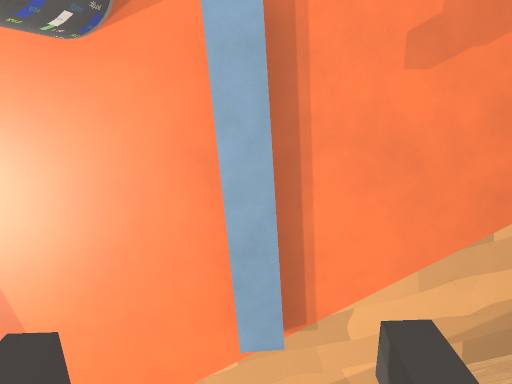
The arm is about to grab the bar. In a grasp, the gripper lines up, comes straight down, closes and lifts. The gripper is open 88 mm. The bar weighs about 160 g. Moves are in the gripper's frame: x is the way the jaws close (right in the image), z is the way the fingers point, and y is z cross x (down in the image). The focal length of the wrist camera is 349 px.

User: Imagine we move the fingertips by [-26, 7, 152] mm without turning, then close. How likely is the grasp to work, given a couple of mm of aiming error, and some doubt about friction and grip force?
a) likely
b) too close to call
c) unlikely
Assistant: c

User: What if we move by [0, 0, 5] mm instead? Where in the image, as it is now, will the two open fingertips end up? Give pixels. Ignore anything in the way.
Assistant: [77, 342] and [371, 332]

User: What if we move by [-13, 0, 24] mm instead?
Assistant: [63, 304] and [314, 295]

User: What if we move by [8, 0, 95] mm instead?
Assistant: [169, 222] and [330, 217]

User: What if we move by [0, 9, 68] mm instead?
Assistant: [141, 263] and [325, 257]

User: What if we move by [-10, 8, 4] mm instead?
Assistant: [46, 366] and [336, 356]
